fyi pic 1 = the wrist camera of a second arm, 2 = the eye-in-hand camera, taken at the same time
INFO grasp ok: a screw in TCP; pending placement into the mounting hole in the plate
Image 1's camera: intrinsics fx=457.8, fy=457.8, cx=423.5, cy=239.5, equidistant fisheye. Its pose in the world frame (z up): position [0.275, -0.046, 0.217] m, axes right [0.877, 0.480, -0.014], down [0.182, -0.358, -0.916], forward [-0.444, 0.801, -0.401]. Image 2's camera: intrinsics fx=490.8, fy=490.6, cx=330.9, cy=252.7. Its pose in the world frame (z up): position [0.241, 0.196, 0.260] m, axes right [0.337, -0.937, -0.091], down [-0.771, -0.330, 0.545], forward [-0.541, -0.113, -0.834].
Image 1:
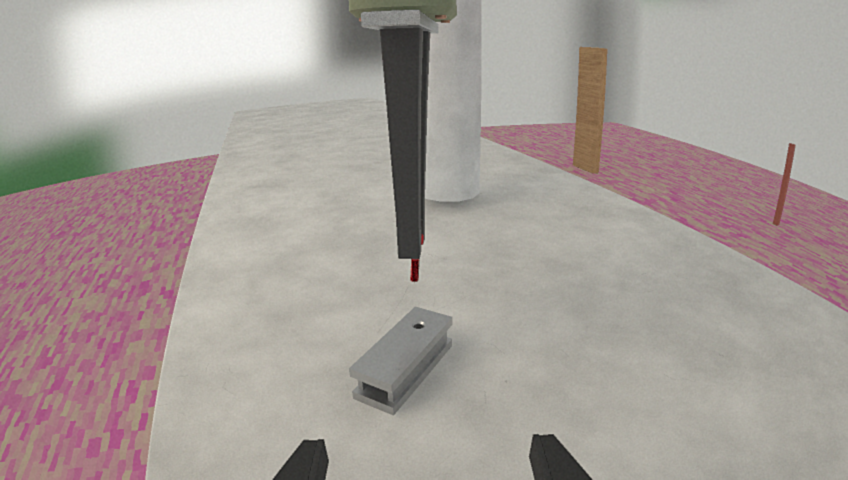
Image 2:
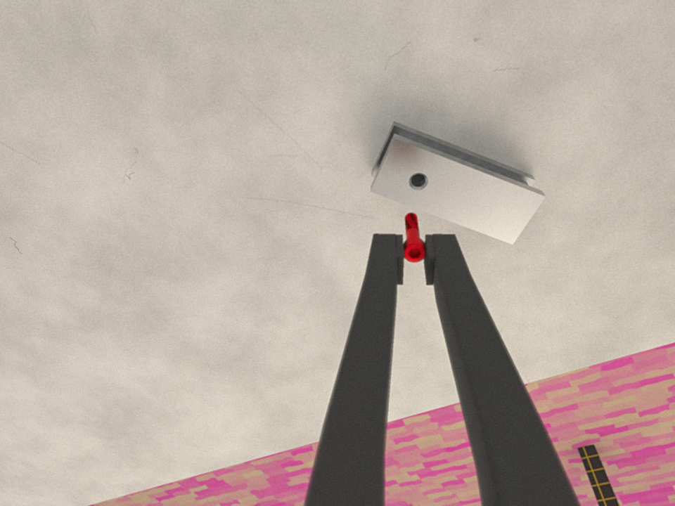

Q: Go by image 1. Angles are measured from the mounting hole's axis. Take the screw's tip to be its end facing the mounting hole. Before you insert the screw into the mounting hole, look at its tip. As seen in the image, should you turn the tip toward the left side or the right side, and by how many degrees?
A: The right side, 4 degrees

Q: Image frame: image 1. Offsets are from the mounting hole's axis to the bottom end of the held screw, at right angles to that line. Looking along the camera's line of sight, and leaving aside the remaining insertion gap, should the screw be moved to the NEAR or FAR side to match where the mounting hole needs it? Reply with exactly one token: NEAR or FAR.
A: NEAR

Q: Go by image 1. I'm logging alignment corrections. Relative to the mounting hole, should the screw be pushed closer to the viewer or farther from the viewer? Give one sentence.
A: It should be pushed closer to the viewer.

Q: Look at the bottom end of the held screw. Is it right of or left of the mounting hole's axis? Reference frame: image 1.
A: left

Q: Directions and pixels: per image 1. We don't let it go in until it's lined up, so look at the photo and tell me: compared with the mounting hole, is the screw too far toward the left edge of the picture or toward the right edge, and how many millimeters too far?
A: Toward the left edge, 1.8 mm
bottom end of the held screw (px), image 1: (414, 280)
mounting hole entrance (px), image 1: (418, 325)
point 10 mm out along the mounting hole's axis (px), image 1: (418, 310)
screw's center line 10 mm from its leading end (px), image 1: (415, 264)
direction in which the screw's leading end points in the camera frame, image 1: [-0.05, 0.91, 0.40]
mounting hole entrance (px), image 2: (418, 181)
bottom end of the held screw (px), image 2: (411, 217)
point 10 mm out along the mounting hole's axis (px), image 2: (419, 191)
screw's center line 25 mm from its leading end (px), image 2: (414, 249)
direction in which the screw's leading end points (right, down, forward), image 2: [0.10, -0.49, 0.87]
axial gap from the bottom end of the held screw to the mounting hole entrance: 2.77 cm
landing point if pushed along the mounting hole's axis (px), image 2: (408, 186)
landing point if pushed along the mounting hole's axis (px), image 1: (415, 320)
